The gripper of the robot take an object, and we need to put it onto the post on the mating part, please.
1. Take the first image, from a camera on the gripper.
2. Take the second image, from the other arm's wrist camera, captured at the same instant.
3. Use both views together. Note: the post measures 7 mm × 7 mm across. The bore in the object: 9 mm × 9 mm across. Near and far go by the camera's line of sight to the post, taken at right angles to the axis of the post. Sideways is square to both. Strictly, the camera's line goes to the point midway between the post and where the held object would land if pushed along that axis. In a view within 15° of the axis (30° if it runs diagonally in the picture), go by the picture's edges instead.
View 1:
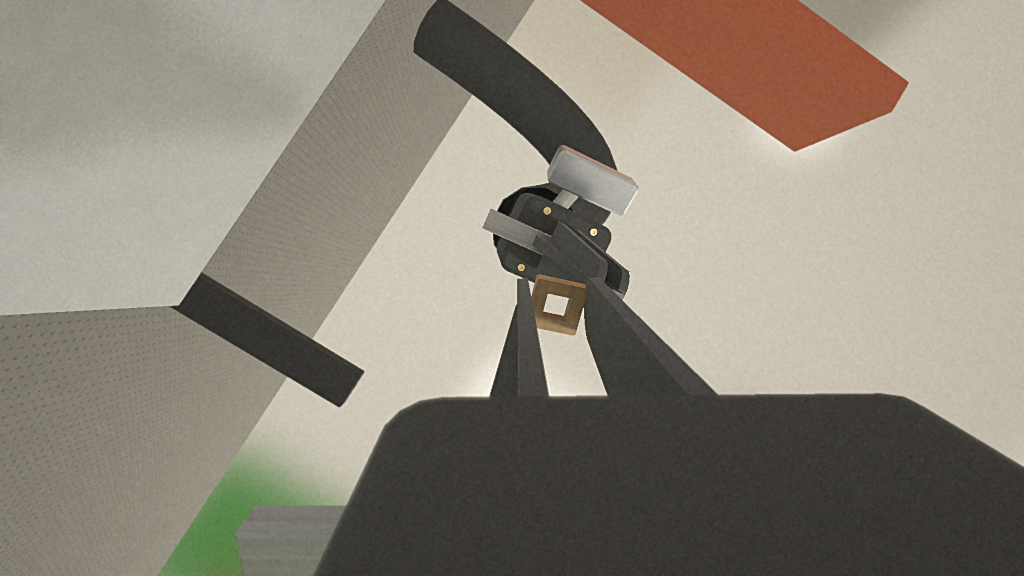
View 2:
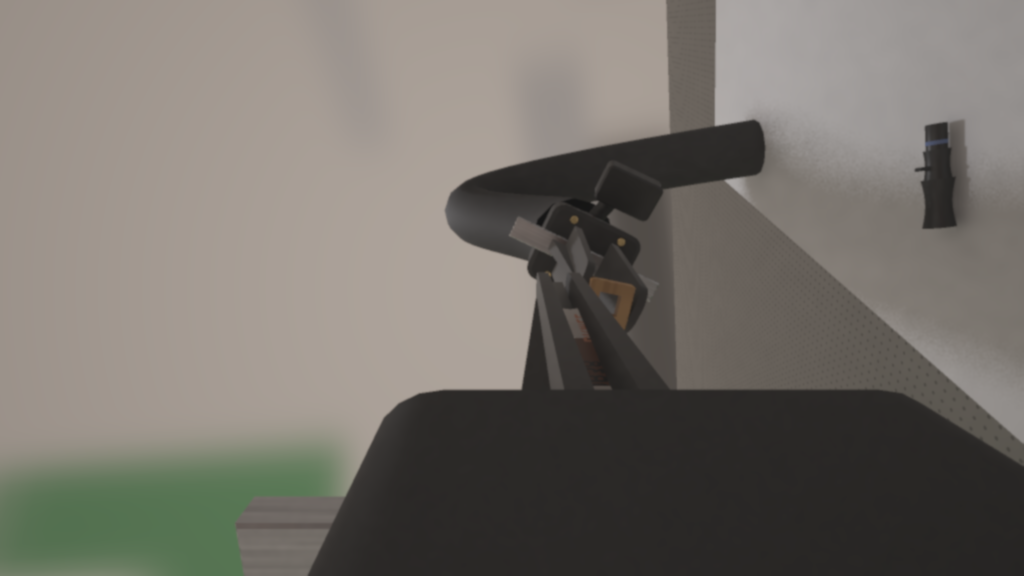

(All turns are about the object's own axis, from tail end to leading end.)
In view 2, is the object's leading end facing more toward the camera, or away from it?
toward
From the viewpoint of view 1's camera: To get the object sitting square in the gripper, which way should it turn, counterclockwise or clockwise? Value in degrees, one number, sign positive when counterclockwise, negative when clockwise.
13
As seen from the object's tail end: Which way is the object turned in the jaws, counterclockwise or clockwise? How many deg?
13° clockwise
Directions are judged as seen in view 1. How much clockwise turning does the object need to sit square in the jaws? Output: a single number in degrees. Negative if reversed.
-13
